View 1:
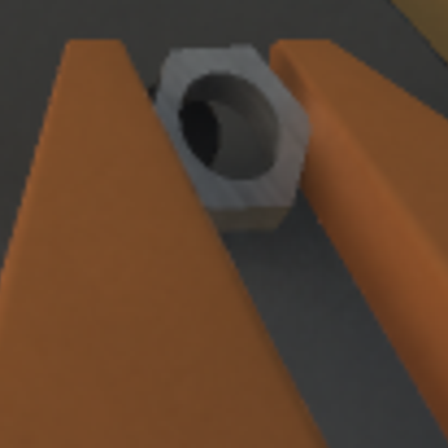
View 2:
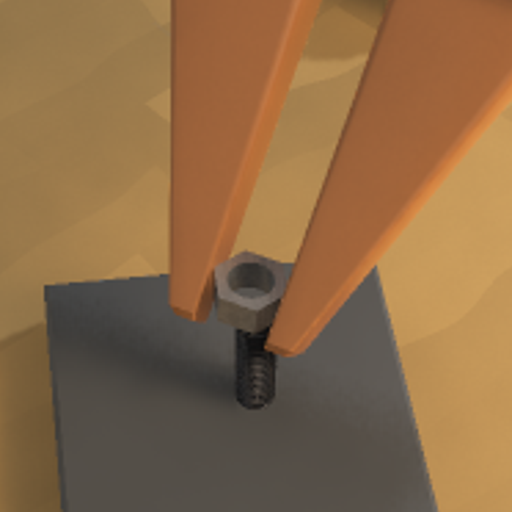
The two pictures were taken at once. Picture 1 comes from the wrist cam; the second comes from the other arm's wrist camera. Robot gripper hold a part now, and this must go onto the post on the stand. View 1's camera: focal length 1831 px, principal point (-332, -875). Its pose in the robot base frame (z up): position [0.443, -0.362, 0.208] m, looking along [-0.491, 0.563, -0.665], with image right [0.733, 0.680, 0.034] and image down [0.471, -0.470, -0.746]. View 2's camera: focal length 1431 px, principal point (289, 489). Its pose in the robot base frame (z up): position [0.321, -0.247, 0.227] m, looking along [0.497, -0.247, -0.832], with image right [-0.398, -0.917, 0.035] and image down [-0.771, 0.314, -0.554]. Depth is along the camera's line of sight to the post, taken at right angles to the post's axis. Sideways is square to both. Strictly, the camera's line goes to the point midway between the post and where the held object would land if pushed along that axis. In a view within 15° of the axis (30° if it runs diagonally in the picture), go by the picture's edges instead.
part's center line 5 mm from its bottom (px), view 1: (229, 125)

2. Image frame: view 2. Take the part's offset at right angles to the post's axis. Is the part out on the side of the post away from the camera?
Yes
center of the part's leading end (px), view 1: (214, 152)
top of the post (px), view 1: (178, 125)
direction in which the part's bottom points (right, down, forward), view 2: [-0.08, 0.56, 0.82]
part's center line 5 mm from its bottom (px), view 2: (251, 280)
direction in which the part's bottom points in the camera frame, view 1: [0.00, 0.73, 0.69]
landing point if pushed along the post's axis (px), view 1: (213, 154)
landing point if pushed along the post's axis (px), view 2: (249, 306)
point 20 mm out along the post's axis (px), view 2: (259, 217)
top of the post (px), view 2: (256, 320)
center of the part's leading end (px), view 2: (249, 305)

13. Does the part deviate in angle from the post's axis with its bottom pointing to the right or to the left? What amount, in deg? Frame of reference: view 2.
2.4 degrees left
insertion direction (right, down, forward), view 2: [-0.03, 0.55, 0.83]

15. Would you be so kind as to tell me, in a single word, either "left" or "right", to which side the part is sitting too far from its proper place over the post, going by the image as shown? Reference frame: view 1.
right

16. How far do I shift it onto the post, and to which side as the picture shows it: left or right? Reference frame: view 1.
2.7 mm to the left
